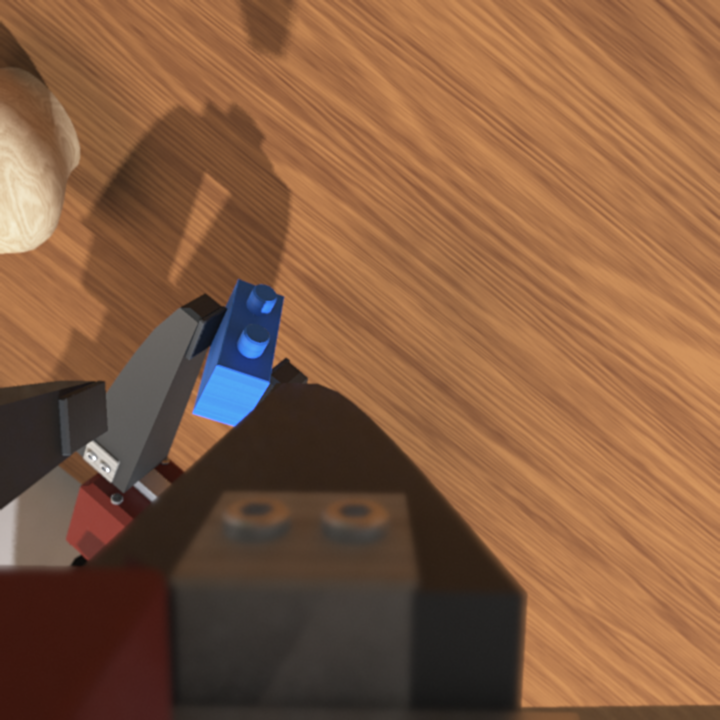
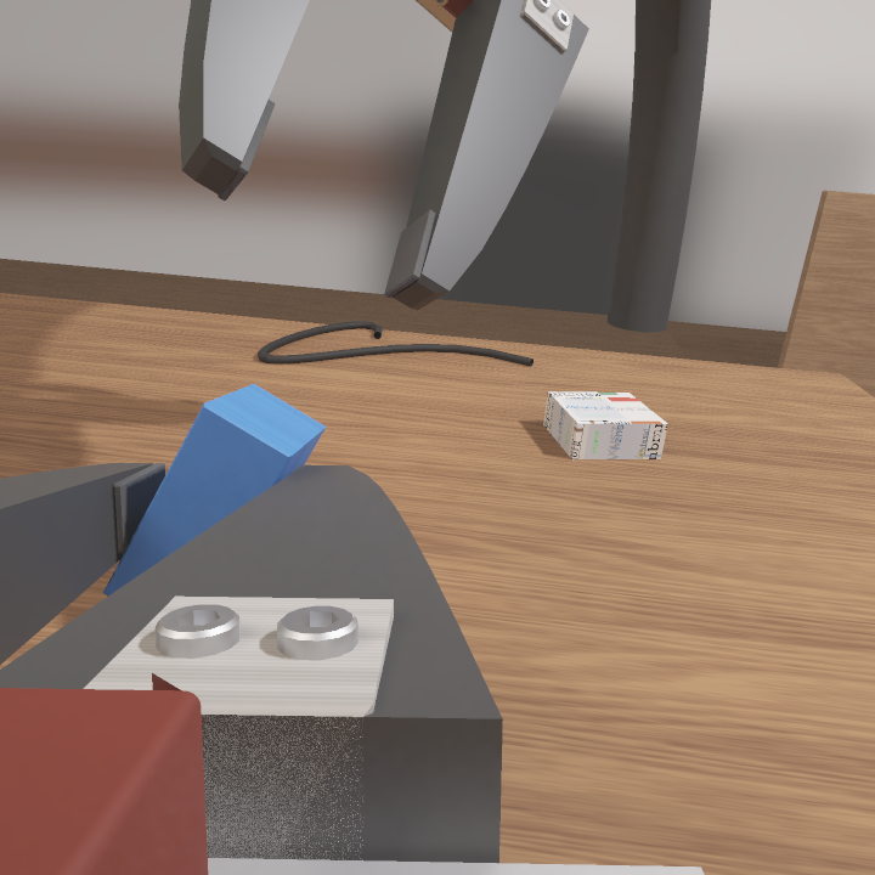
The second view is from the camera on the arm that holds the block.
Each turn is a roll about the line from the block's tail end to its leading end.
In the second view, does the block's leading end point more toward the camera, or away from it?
Away
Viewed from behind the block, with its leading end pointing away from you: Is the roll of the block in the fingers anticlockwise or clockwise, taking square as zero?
Clockwise
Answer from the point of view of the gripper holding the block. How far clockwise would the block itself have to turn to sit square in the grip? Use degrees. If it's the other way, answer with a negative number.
-30
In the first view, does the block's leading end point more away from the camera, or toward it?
Toward
